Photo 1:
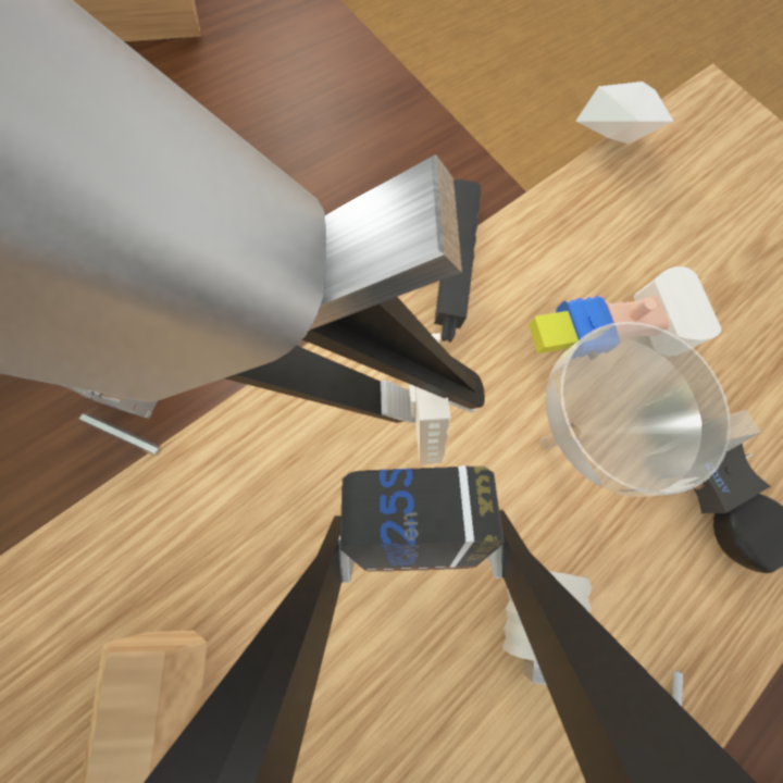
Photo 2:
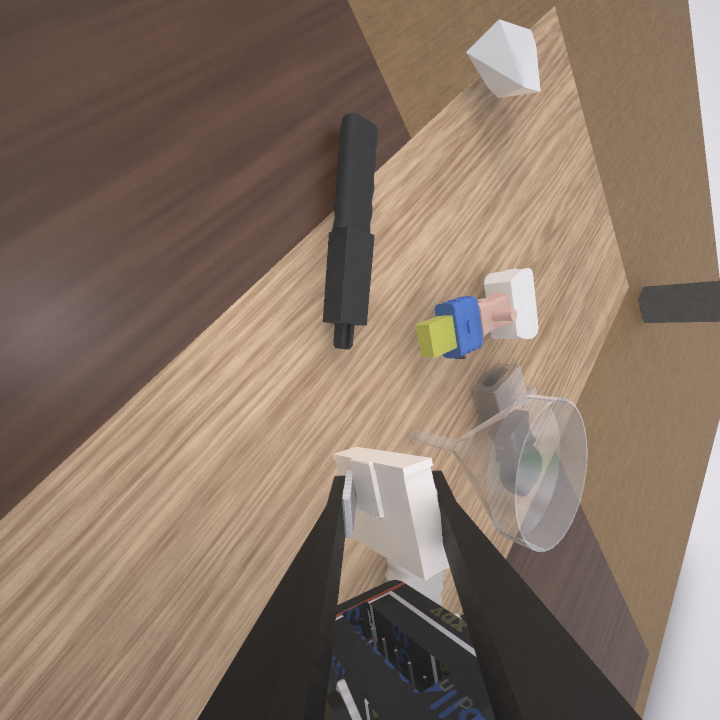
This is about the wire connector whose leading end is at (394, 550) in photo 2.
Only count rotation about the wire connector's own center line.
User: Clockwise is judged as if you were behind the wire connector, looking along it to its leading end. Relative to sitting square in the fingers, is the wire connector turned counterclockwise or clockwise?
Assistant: Counterclockwise

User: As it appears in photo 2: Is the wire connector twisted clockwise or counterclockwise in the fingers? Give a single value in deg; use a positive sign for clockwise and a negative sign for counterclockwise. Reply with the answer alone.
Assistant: -32

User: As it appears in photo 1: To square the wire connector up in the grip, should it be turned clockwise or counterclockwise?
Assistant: Counterclockwise
